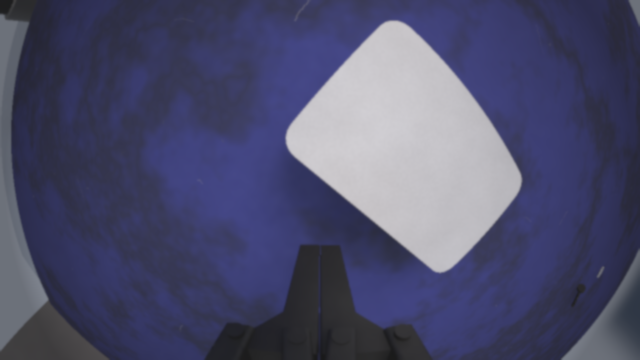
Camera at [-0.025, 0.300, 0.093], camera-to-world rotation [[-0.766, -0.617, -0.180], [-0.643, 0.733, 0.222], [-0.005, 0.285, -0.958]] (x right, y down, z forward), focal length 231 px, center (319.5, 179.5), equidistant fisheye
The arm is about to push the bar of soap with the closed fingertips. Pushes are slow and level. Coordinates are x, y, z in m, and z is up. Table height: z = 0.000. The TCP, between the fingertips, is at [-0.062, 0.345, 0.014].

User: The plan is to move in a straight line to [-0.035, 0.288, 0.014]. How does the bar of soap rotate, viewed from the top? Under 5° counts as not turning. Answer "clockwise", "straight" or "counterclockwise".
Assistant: clockwise

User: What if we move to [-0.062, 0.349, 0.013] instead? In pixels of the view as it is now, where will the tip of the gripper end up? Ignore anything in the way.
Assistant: [314, 264]
